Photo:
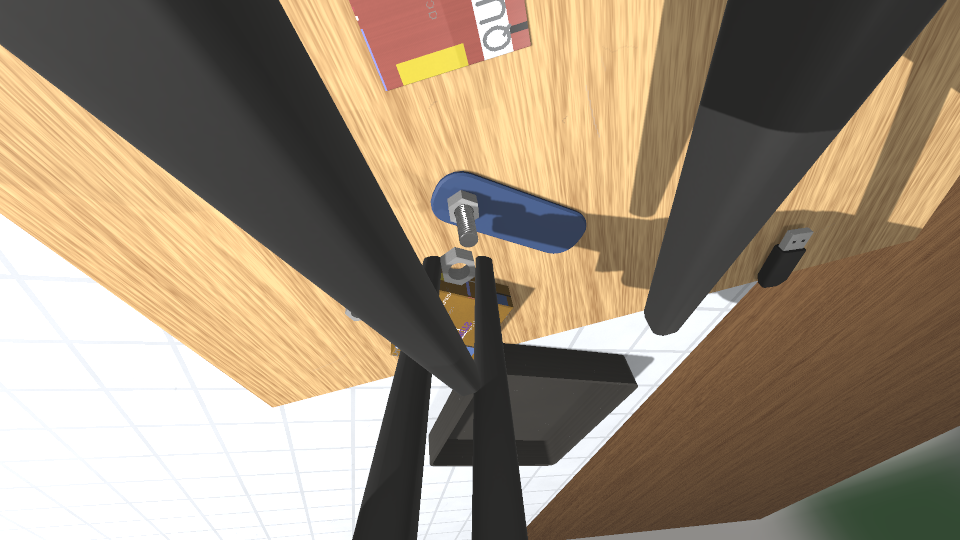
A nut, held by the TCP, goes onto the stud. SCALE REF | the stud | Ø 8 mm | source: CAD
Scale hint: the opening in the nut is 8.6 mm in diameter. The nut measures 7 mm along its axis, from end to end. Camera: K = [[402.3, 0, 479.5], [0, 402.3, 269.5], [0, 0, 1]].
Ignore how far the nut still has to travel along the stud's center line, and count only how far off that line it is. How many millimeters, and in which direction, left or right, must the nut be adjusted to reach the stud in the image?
6.0 mm, right
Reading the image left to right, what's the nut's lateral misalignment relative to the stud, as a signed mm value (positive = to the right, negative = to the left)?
-6.0 mm
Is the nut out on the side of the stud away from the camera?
Yes
